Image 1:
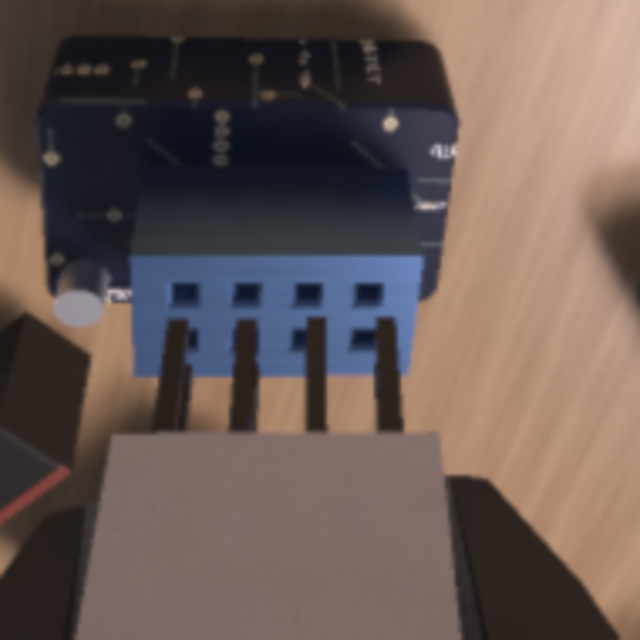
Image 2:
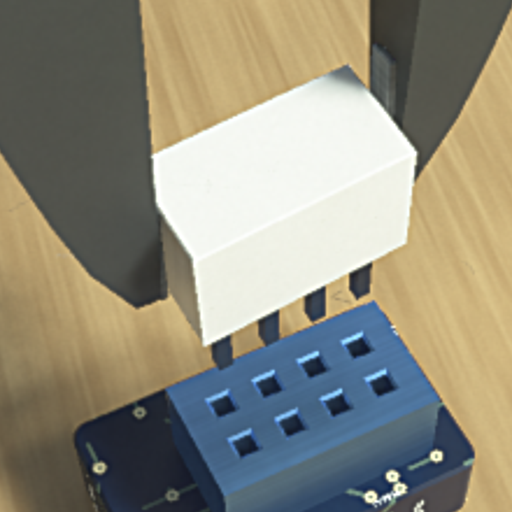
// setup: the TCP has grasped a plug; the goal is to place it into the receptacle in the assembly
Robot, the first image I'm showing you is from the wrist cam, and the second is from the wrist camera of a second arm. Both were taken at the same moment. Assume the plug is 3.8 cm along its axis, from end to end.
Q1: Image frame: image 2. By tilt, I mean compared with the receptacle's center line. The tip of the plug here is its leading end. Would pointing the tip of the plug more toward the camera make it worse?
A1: No
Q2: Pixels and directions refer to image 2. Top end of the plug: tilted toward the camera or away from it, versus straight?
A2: Toward
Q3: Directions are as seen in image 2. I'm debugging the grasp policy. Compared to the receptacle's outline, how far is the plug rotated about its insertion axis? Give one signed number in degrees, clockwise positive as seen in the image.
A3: -4°
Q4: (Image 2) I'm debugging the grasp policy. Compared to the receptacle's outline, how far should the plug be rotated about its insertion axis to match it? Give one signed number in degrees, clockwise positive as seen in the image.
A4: 4°
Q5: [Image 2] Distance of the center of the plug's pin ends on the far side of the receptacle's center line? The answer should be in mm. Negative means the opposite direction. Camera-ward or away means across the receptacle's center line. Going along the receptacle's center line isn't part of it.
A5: 8.2
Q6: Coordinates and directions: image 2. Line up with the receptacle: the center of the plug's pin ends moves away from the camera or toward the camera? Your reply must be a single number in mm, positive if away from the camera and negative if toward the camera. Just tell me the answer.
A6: -8.2
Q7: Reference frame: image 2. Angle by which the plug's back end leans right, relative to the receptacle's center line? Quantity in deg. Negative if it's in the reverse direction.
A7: 0
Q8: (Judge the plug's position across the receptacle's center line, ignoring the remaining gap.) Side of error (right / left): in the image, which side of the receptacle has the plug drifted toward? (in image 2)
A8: Left
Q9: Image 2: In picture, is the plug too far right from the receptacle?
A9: No
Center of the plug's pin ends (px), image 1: (282, 347)
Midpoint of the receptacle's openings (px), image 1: (275, 318)
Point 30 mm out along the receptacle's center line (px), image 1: (277, 547)
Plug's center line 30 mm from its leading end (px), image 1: (272, 633)
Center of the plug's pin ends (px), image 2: (278, 306)
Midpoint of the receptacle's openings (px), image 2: (302, 393)
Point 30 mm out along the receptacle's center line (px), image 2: (302, 281)
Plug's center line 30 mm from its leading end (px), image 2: (274, 194)
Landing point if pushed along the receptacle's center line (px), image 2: (279, 350)
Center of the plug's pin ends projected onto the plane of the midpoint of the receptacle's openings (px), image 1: (281, 266)
